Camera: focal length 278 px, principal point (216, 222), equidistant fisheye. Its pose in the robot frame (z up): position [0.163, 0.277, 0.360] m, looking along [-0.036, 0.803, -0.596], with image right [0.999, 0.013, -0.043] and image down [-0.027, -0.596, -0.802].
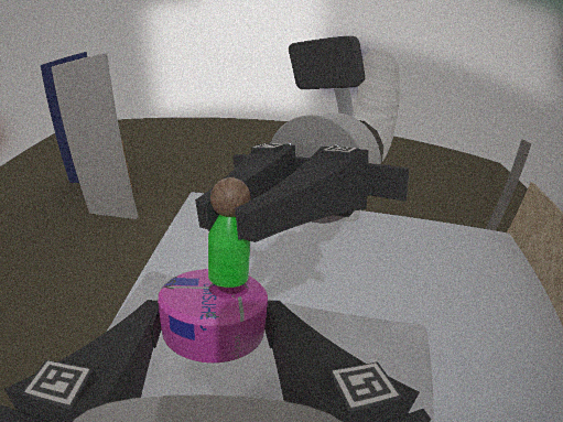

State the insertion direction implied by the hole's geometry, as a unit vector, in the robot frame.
[-0.03, -0.37, -0.93]
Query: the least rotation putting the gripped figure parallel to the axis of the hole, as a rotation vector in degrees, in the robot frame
[-3, -1, 0]
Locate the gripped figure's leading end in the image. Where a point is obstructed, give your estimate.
(228, 277)
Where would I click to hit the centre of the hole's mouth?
(228, 288)
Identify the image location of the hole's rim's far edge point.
(228, 279)
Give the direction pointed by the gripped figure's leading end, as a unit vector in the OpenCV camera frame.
[-0.01, 0.95, 0.31]
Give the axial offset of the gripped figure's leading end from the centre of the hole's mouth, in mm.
6.5
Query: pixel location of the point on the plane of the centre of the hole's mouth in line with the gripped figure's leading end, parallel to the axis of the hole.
(228, 289)
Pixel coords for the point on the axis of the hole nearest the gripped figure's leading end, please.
(228, 276)
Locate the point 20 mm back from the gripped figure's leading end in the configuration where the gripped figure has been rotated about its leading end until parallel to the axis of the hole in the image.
(228, 236)
